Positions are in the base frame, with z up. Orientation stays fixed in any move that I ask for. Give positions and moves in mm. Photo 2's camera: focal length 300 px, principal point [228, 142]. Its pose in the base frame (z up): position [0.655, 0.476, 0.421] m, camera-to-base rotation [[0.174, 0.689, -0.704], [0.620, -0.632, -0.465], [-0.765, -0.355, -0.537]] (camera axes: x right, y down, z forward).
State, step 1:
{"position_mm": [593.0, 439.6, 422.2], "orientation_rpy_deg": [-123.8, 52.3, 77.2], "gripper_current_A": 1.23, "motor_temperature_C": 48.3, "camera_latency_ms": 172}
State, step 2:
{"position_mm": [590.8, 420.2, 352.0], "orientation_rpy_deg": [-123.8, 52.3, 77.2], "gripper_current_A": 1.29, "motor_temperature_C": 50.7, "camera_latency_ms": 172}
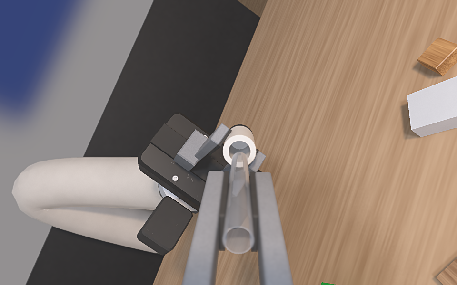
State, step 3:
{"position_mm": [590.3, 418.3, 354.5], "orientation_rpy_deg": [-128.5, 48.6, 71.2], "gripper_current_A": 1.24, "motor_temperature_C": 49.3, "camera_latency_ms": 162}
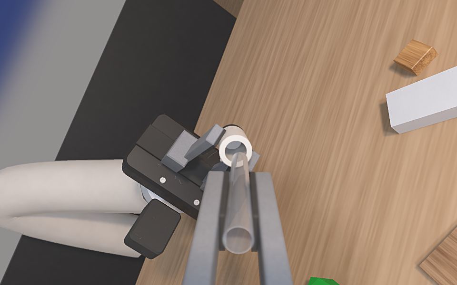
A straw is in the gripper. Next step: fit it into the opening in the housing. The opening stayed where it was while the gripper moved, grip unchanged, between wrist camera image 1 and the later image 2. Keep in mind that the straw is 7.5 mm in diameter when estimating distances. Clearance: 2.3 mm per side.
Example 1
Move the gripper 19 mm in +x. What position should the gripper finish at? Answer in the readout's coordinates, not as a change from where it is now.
[609.3, 418.3, 354.5]
